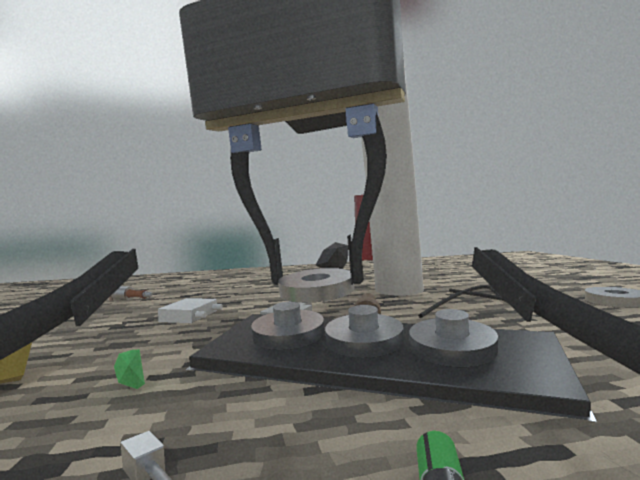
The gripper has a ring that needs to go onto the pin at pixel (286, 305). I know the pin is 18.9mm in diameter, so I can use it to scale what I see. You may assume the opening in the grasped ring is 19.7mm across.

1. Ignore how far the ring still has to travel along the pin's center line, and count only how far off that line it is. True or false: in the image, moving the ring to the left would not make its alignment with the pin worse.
True

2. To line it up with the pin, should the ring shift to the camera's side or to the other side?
the other side

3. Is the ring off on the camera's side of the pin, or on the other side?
the camera's side
